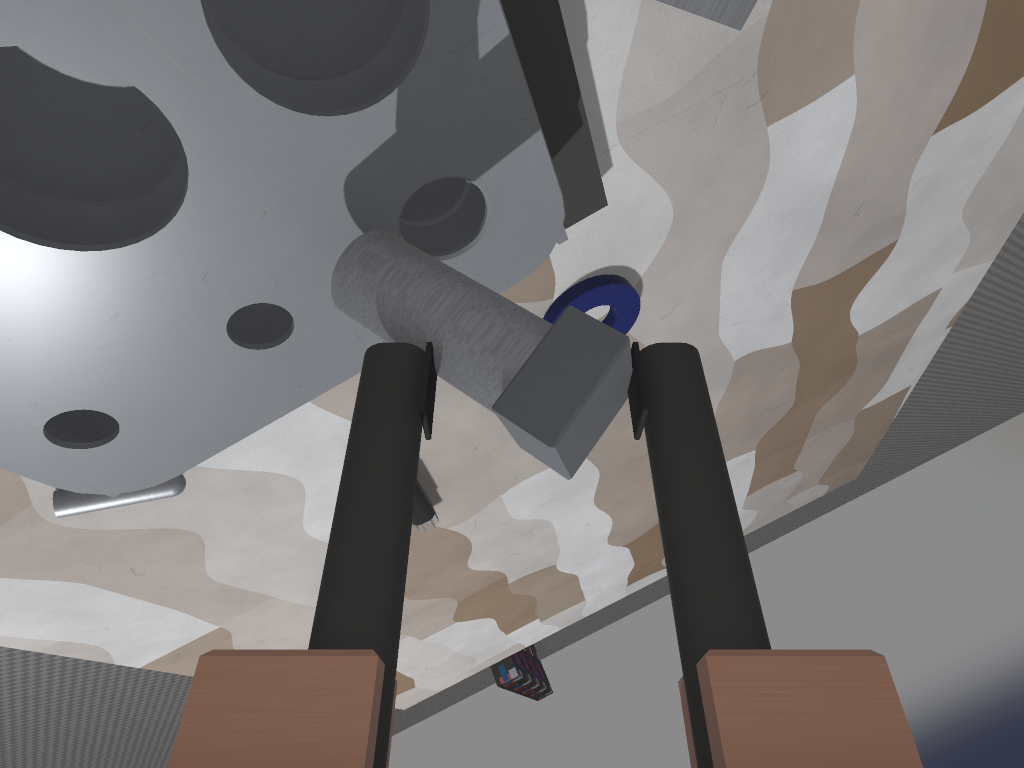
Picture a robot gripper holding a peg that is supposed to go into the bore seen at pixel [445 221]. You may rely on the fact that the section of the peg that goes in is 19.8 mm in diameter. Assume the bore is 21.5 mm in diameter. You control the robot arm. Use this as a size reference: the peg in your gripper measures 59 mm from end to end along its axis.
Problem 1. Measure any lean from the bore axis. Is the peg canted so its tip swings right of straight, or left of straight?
Left
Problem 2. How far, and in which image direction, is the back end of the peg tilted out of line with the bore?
28° to the right
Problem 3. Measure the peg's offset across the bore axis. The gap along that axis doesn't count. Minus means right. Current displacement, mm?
20.6 mm
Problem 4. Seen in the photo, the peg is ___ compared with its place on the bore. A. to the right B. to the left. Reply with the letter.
B
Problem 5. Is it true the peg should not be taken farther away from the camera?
No
